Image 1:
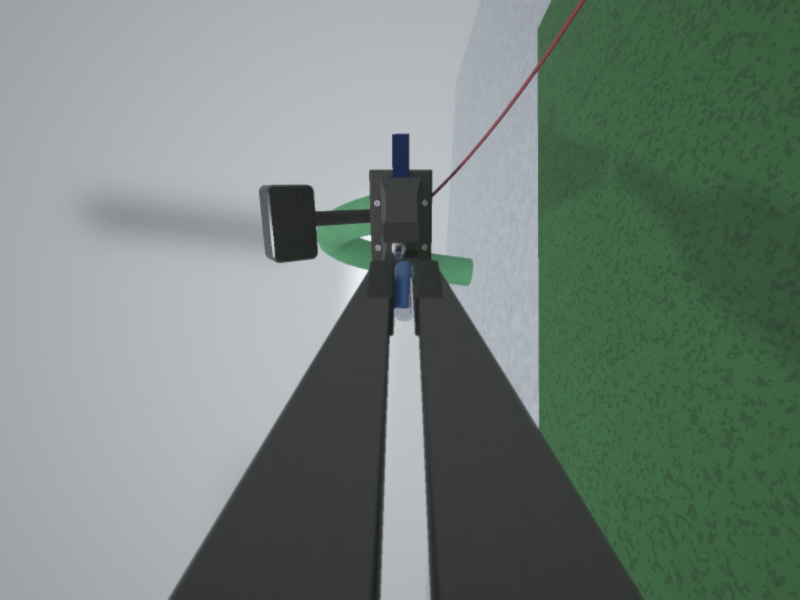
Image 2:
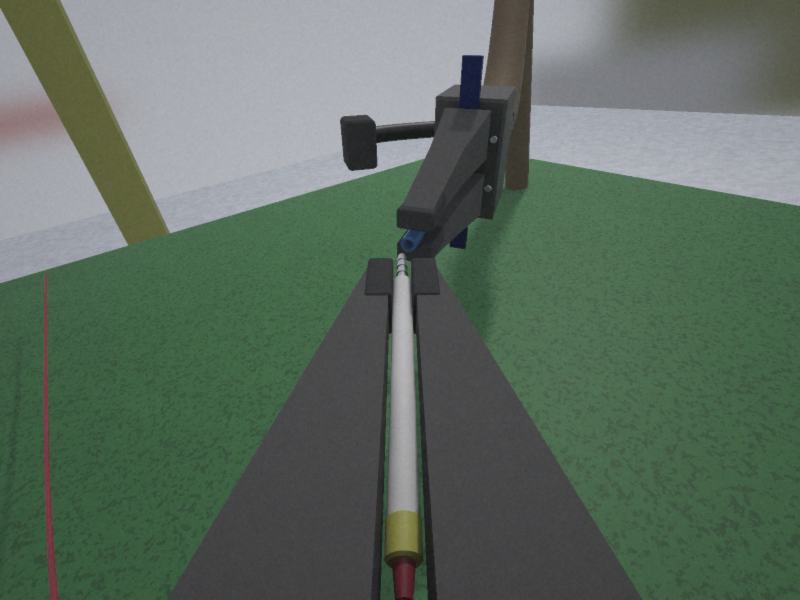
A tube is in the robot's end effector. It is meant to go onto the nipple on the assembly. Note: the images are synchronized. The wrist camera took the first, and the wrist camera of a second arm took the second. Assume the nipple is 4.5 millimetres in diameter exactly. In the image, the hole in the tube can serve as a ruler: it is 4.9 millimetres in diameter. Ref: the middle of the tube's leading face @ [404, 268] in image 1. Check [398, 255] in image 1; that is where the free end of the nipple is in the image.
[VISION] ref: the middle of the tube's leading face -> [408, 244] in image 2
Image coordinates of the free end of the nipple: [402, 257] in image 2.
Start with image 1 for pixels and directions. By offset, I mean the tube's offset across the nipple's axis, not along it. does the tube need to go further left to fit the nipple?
yes

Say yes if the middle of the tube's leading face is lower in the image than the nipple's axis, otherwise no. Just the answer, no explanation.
Yes

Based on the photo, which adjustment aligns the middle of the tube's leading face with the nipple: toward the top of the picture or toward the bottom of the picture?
Up

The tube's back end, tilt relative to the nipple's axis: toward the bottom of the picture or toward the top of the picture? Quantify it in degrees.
Down, 18°

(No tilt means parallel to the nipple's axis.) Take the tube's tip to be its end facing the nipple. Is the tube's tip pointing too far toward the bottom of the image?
No
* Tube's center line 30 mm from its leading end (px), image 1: [404, 310]
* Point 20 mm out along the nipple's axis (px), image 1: [398, 263]
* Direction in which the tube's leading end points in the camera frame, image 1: [0.00, -0.56, 0.83]
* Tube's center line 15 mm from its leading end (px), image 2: [417, 231]
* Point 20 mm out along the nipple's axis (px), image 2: [401, 236]
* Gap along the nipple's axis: 16 mm
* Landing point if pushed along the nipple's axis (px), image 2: [408, 261]
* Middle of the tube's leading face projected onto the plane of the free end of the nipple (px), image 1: [403, 261]
